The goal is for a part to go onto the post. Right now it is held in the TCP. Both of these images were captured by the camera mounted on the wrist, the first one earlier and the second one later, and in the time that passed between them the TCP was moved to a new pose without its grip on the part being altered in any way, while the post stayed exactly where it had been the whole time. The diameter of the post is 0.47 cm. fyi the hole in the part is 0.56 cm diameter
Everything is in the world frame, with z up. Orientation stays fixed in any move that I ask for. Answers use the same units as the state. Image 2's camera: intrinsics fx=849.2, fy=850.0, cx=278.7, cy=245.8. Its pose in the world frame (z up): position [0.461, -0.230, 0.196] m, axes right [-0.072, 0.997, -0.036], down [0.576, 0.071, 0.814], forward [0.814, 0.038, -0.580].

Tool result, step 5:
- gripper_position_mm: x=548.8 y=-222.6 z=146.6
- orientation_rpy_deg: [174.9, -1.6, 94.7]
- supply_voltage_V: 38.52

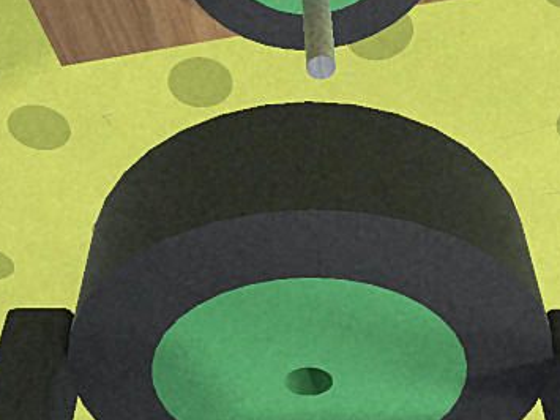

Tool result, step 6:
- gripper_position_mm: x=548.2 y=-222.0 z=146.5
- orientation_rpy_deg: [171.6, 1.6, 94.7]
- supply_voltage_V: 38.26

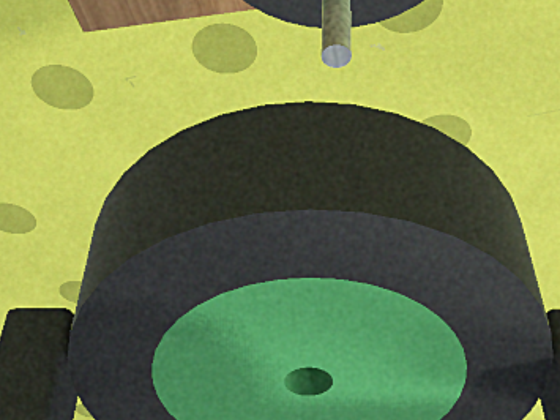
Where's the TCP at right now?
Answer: x=548.2 y=-222.0 z=146.5
